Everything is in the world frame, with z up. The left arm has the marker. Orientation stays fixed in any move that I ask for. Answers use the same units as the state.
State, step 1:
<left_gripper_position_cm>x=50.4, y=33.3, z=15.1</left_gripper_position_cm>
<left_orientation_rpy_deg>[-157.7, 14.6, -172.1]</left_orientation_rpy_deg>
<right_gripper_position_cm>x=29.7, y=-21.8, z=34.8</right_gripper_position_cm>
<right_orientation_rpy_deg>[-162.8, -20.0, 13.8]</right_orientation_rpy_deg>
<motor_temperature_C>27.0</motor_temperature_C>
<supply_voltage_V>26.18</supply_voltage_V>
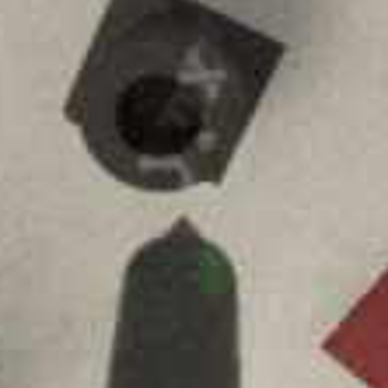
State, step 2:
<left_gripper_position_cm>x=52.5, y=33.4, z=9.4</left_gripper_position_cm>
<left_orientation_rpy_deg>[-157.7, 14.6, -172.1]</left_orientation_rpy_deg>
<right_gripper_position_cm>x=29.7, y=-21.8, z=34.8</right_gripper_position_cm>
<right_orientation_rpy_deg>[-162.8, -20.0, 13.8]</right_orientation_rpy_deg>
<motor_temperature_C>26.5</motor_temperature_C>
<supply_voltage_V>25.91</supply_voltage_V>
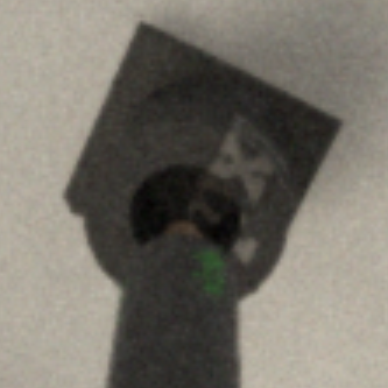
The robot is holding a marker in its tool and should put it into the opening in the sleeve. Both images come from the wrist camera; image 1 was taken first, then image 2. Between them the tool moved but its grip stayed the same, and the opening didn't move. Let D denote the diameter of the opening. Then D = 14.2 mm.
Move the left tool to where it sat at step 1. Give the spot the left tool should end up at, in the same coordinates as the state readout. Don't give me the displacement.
x=50.4, y=33.3, z=15.1
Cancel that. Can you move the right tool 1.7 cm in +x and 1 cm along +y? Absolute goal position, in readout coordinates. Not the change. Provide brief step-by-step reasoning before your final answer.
Now at x=29.7, y=-21.8, z=34.8
Move by x=1.7, y=1.0, z=0.0
x: 29.7 + 1.7 = 31.4
y: -21.8 + 1.0 = -20.8
z: 34.8 + 0.0 = 34.8
=> x=31.4, y=-20.8, z=34.8
